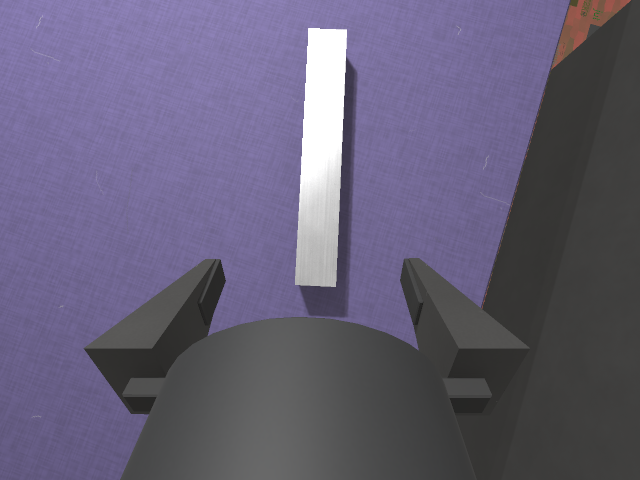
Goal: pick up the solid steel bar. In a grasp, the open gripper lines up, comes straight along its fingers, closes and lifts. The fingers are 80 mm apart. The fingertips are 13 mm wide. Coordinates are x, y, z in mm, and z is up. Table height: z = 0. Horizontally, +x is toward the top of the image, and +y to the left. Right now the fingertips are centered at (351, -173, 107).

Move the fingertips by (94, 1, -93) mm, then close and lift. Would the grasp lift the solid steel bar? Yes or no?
Yes

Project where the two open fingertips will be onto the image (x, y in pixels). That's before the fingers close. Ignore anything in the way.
(264, 146) and (367, 145)

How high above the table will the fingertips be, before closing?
14 mm

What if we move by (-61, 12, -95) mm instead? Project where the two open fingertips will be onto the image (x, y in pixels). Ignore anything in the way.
(247, 351) and (355, 351)

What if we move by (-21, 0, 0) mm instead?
(222, 317) and (402, 317)

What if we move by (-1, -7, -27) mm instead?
(252, 270) and (401, 269)

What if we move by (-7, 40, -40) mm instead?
(177, 281) and (315, 280)

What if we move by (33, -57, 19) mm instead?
(353, 188) and (556, 186)

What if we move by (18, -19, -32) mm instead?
(277, 236) and (421, 235)

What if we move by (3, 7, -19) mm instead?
(221, 264) and (377, 263)
